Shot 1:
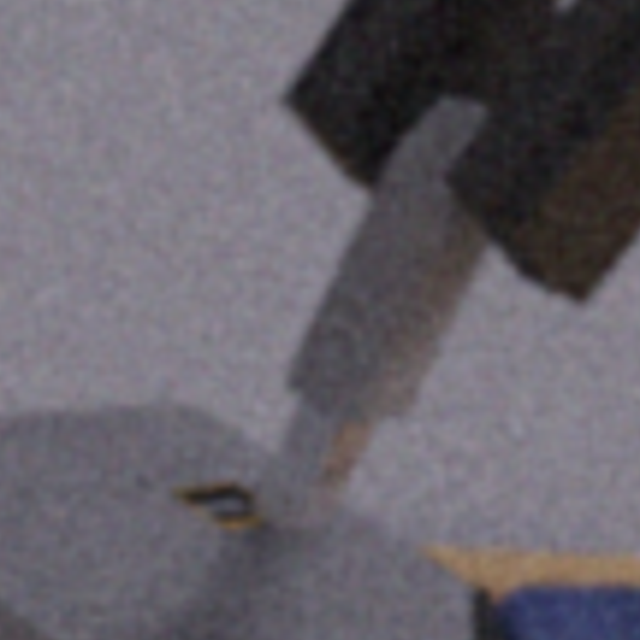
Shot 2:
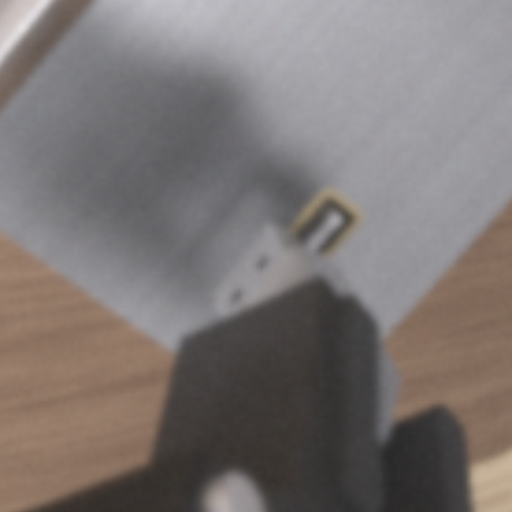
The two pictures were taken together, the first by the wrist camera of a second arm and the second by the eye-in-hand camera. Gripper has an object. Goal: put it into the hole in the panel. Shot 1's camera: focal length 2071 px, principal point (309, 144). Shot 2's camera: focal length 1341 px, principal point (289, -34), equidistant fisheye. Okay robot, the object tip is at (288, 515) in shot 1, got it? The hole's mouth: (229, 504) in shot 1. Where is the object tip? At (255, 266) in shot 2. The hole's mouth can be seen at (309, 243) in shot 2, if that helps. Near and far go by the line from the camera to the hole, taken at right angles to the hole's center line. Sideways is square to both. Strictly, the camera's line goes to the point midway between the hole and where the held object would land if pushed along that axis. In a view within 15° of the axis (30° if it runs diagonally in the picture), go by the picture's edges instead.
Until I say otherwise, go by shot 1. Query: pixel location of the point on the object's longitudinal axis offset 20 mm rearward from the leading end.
(384, 321)
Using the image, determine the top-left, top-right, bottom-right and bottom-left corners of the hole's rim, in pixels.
(176, 494), (237, 485), (279, 513), (220, 524)
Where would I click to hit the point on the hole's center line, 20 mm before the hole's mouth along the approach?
(332, 309)
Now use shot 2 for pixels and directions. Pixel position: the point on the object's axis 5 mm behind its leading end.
(263, 286)
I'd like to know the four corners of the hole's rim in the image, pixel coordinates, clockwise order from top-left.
(328, 194), (357, 216), (290, 290), (261, 269)
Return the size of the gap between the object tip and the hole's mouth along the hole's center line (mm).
0 mm
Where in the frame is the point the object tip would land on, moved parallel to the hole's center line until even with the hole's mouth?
(255, 265)
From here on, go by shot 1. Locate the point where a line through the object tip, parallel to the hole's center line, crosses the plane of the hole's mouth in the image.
(287, 518)
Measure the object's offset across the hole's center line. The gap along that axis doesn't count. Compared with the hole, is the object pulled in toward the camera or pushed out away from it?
Pushed out
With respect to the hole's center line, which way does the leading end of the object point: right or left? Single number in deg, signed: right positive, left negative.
2
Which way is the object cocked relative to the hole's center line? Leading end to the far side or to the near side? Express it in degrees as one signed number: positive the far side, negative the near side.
-1
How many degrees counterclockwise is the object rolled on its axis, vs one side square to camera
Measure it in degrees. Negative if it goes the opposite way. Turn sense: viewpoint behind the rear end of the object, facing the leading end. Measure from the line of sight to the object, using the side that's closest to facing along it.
-14
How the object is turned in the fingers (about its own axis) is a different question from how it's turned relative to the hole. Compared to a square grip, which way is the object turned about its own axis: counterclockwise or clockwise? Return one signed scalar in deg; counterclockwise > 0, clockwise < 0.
19
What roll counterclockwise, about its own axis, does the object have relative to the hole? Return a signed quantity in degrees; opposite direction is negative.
5
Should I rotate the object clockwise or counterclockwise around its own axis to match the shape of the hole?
Clockwise
